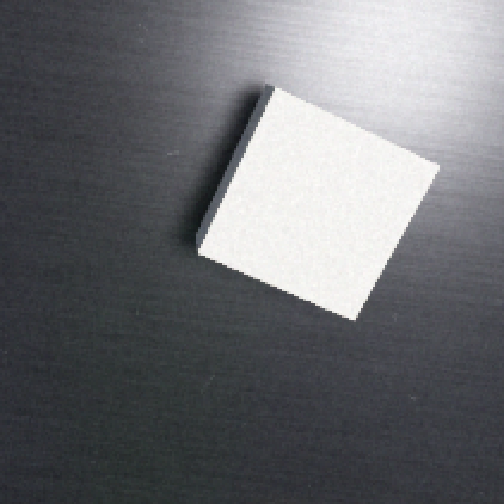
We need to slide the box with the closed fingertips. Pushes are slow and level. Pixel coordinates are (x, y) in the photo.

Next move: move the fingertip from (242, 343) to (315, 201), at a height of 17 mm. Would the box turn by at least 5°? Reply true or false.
false
